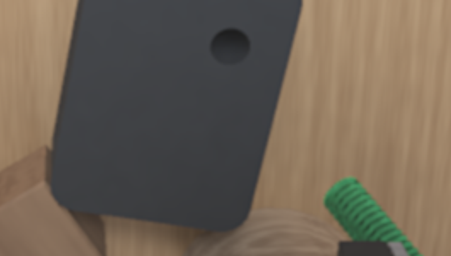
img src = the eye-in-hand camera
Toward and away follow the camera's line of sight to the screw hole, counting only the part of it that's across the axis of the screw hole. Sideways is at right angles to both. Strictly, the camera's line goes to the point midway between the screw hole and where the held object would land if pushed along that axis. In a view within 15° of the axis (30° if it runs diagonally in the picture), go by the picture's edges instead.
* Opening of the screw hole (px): (230, 46)
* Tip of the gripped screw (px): (339, 191)
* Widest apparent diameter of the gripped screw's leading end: 42 px
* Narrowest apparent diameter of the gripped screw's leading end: 19 px
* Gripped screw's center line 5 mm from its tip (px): (364, 221)
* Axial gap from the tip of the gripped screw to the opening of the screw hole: 45.0 mm
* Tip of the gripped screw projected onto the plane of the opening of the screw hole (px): (264, 45)
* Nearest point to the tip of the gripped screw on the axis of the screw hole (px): (292, 193)
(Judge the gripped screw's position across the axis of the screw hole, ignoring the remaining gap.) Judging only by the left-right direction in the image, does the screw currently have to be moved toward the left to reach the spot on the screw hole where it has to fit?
Yes
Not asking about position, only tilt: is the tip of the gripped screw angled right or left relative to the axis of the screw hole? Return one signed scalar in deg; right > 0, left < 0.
-14
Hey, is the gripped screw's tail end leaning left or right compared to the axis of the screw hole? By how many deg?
Right, 14°
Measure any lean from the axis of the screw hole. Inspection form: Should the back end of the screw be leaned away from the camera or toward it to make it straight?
The back end should be leaned 26° toward the camera.
